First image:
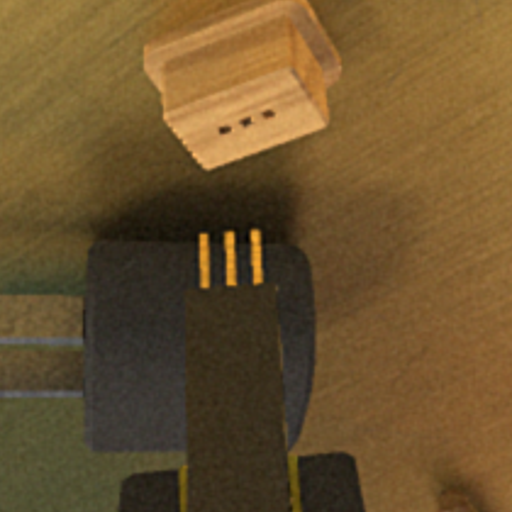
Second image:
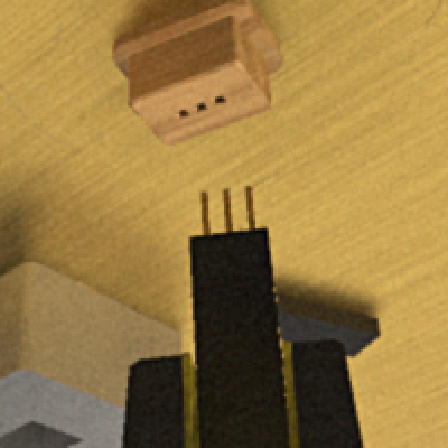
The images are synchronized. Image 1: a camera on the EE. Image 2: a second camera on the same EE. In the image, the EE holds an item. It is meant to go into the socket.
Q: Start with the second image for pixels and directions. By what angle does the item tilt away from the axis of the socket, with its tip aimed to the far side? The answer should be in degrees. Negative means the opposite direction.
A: 2.6
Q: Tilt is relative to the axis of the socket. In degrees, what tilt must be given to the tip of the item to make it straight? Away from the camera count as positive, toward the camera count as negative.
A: -2.6°
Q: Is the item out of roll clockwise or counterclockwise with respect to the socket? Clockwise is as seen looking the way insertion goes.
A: clockwise
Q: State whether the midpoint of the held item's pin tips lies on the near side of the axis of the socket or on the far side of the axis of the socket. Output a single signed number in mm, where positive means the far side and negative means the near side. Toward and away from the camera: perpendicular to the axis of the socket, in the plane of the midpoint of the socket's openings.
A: -1
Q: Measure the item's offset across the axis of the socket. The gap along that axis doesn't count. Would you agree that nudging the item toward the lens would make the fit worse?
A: Yes
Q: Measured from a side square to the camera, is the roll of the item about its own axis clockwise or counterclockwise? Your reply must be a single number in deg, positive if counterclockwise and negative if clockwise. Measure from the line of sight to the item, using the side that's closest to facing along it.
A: 3.6
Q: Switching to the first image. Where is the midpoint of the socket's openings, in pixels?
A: (247, 122)
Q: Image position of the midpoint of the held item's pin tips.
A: (229, 234)
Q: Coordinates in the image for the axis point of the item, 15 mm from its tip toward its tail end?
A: (234, 367)
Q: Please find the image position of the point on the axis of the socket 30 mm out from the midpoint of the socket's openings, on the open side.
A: (263, 365)
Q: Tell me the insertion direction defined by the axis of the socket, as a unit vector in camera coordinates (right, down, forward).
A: [-0.08, -0.80, 0.59]
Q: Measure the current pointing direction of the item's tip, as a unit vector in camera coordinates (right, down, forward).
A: [-0.07, -0.83, 0.55]
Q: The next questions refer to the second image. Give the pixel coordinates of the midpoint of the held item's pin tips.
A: (226, 190)
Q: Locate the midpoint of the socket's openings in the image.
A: (201, 107)
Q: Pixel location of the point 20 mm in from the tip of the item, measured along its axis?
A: (238, 340)
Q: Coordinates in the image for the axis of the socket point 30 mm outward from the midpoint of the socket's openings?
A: (211, 319)
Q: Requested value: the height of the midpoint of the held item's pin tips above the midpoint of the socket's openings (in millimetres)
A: 14 mm
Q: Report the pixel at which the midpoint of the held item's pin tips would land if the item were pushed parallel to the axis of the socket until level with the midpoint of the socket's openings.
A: (220, 100)
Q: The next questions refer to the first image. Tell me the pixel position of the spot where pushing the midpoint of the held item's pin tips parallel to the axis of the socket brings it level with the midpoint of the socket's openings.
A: (224, 131)
